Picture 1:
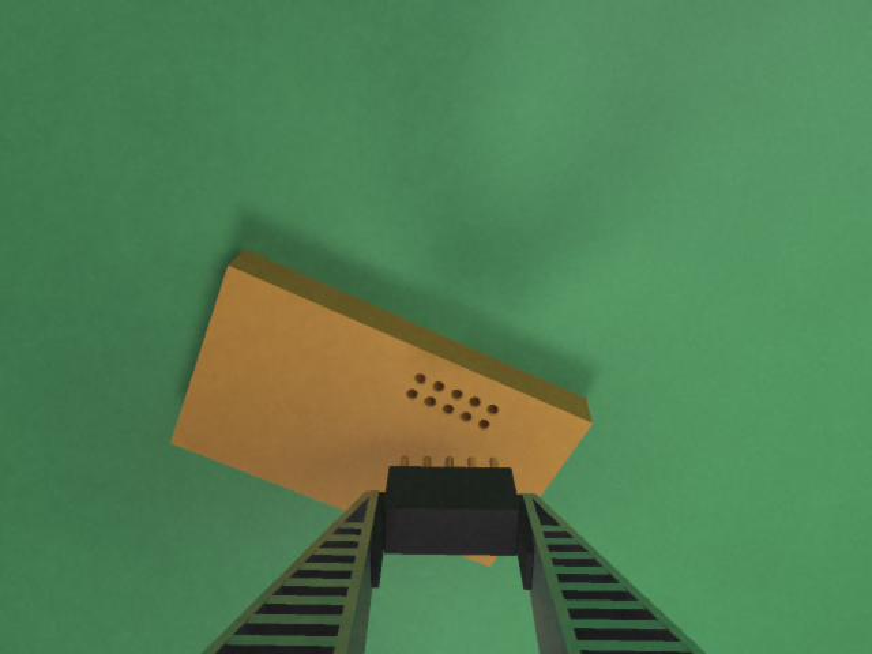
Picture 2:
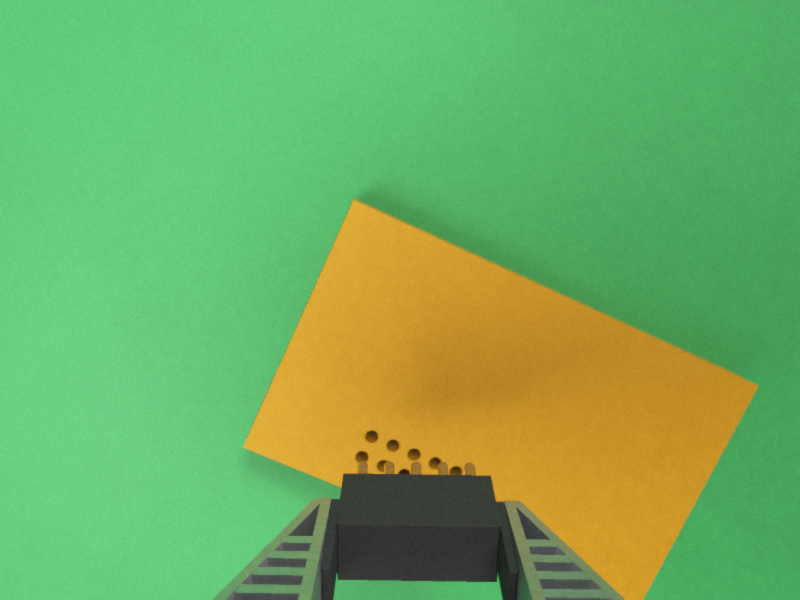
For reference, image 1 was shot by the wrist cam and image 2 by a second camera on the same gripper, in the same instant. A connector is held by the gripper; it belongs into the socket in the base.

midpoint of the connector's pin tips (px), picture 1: (449, 469)
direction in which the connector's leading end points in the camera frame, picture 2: [0.00, -0.31, 0.95]
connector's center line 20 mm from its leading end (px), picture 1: (450, 522)

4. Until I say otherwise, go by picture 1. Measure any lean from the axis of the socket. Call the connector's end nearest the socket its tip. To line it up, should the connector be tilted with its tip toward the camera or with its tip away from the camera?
Tilt it 9° with its tip toward the camera.
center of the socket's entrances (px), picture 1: (452, 402)

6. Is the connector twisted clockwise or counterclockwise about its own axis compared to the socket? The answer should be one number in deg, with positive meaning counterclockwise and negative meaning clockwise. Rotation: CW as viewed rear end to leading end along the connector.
24

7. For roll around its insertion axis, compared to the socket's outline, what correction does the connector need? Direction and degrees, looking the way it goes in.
Clockwise 24°
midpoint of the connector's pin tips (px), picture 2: (415, 477)
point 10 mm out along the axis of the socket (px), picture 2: (412, 484)
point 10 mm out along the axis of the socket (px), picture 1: (450, 425)

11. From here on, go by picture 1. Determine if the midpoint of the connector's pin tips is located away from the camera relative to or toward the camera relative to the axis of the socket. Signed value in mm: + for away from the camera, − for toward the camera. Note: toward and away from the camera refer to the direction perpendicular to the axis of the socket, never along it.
5

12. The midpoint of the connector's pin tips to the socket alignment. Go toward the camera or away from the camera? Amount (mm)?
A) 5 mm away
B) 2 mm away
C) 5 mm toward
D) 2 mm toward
C
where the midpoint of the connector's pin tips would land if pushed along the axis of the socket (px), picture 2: (408, 441)
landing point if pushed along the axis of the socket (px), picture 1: (452, 419)

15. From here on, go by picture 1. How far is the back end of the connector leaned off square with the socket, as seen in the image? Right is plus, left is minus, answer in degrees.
3°

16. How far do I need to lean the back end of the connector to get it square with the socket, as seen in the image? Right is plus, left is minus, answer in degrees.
-3°
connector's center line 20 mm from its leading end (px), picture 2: (417, 542)
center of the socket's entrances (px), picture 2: (409, 465)
